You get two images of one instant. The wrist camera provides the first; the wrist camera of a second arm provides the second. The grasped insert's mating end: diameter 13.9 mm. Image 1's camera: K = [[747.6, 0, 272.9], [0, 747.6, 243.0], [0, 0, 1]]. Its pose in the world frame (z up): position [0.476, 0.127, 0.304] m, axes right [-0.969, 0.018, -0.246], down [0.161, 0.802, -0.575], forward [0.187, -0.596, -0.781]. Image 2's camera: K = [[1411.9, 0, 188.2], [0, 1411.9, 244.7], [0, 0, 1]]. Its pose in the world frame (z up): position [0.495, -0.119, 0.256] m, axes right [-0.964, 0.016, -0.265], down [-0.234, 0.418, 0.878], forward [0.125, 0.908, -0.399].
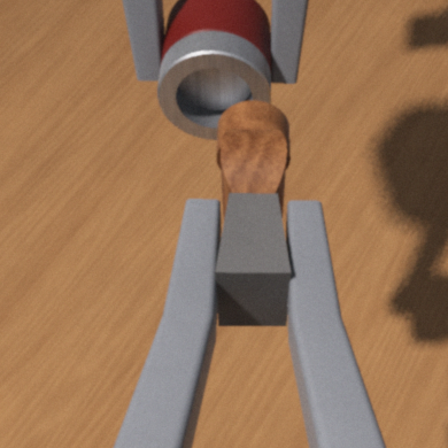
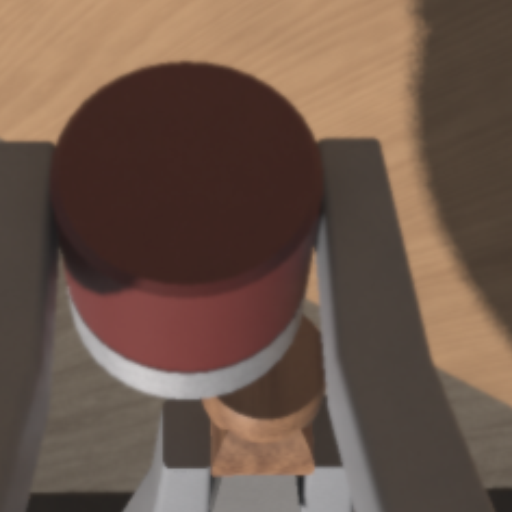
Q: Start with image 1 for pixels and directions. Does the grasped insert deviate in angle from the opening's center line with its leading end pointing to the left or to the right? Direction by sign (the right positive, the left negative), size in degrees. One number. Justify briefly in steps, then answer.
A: Leading end at [253, 125]
30 mm back along its center line: [253, 252]
If it were straight, that would be at [251, 245]
The difference has a component of 1.9 px to the right
At about 5.9 px/mm, that's 1.9 / 5.9 = 0.3 mm
Its rear end leans asin(0.3 / 30) = 1° that way, so its leading end points to the left
Final answer: -1
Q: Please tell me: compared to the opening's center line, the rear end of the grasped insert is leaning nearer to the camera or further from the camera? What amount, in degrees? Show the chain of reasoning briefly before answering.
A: If it were straight, the grasped insert would be seen about 42° from end-on
It's seen about 46° from end-on
Its rear end leans 46 - 42 = 4° further from the camera, so its leading end points nearer to the camera
Final answer: further, 4 degrees
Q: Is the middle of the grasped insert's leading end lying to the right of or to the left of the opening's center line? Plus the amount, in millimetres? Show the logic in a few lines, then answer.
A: Leading end at [253, 125], opening at [214, 99]
Gap along the axis ≈ 11.1 mm
Pushed straight in, it lands at [254, 88]
Its miss has a component of 39.2 px to the right
Scale that way ≈ 4.9 px/mm
Offset = 39.2 / 4.9 = 8.0 mm
Final answer: right, 8.0 mm
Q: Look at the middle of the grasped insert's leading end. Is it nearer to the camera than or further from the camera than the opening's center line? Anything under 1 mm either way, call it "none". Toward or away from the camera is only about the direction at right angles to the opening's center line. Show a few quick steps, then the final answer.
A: Image 1: leading end at [253, 125], opening at [214, 99]
Image 2: leading end at [265, 360], opening at [187, 291]
Let g be the gap along the axis, d the offset away from image 1's camera, and s the offset to the right in image 1
s ≈ 8.0 mm
In image 1 it looks 4.4 mm out along the axis: 0.64 g + 0.77 d - 0.03 s = 4.4
In image 2 it looks 7.4 mm out along the axis: 0.43 g - 0.9 d - 0.04 s = 7.4
Solving: g = 11.2 mm, d = -3.2 mm
Final answer: nearer
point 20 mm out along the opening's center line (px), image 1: [209, 168]
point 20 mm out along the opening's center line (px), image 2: [188, 367]
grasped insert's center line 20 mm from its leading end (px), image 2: [258, 414]
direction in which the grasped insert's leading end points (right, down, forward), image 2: [-0.01, -0.40, -0.92]
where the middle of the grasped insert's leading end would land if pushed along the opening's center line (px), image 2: [270, 316]
